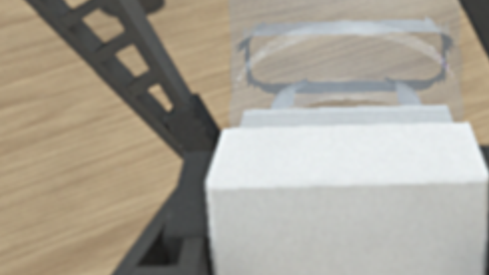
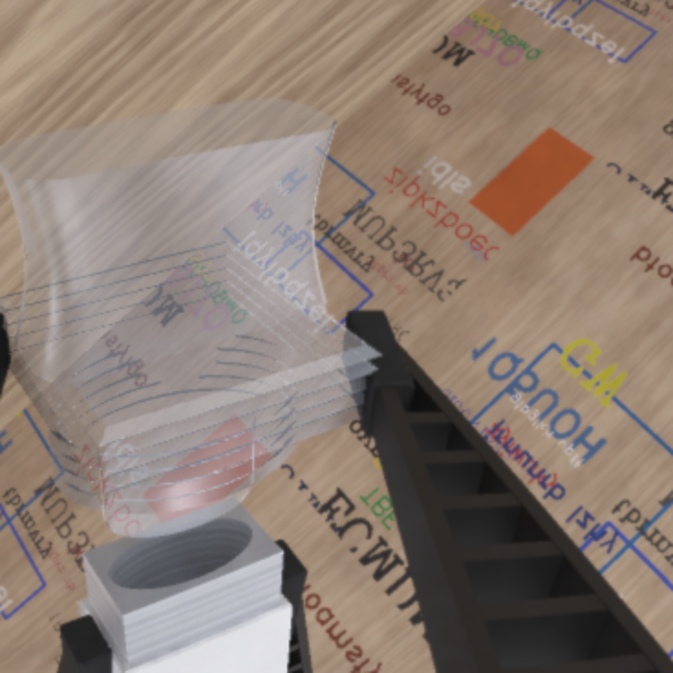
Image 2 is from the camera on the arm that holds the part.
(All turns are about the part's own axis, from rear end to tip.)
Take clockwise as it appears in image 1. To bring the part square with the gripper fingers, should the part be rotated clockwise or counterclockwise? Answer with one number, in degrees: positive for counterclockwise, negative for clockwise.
27
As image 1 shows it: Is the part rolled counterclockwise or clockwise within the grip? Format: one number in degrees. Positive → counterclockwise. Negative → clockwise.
-27
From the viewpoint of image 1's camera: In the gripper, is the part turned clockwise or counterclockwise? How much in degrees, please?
27° clockwise
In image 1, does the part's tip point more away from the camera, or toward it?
toward
